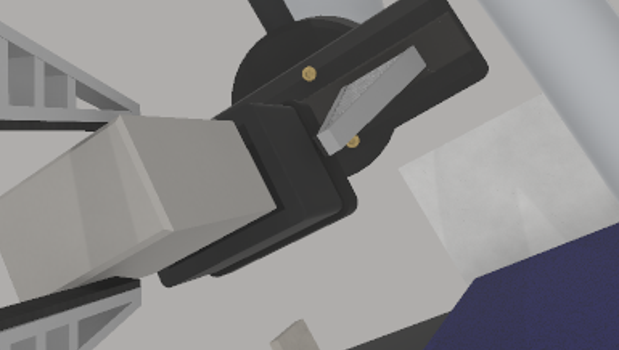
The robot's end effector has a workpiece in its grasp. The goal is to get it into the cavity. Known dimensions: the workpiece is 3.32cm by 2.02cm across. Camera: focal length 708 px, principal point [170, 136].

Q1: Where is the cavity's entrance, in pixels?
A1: [205, 198]

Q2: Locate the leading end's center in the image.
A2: [193, 199]

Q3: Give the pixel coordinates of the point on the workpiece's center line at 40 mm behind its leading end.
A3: [82, 216]

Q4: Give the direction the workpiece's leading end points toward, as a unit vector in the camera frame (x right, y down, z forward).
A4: [0.50, 0.00, 0.87]

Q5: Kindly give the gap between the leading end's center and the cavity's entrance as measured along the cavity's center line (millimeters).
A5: 12.5 mm

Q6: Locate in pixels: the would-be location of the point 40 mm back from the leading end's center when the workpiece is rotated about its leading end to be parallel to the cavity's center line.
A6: [71, 218]

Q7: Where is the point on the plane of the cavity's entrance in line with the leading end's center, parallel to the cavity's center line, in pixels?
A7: [221, 195]

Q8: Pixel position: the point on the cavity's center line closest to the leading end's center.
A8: [176, 203]

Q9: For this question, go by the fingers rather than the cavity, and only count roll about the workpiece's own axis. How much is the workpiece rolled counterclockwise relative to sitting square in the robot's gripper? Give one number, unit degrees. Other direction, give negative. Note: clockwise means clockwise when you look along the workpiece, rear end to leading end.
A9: 28.6

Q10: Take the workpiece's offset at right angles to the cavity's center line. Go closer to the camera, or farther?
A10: Farther.

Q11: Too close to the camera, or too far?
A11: Too close.

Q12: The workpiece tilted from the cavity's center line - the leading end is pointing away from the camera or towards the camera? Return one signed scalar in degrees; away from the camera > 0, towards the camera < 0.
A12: 3.2

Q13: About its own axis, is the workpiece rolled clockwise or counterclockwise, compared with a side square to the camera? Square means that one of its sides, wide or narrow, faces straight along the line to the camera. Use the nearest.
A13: counterclockwise
